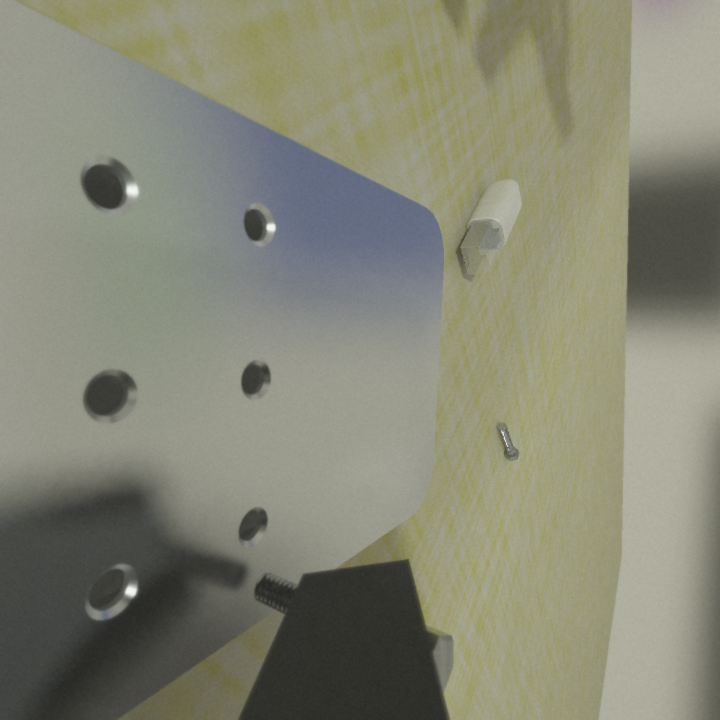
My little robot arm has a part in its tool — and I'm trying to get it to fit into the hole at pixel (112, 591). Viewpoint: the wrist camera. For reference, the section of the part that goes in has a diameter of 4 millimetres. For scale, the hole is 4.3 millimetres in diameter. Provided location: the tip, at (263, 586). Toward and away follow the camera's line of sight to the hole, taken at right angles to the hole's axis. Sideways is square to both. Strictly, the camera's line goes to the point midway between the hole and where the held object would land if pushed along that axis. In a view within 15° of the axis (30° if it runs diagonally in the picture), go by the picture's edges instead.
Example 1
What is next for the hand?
Move the part 8.0 mm down in the image and 19.9 mm toward the camera. Then slide it straight in.
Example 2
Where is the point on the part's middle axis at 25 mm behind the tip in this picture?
(423, 659)
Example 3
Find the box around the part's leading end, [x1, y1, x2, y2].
[253, 571, 273, 600]
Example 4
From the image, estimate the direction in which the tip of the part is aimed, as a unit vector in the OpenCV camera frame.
[-0.82, -0.05, 0.57]
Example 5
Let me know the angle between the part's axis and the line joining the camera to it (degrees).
51 deg
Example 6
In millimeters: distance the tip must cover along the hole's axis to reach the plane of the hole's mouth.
2.3 mm
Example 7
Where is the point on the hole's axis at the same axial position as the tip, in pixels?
(124, 599)
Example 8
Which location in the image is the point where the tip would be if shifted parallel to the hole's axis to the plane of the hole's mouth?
(251, 580)
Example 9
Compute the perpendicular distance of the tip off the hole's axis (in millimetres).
21.4 mm
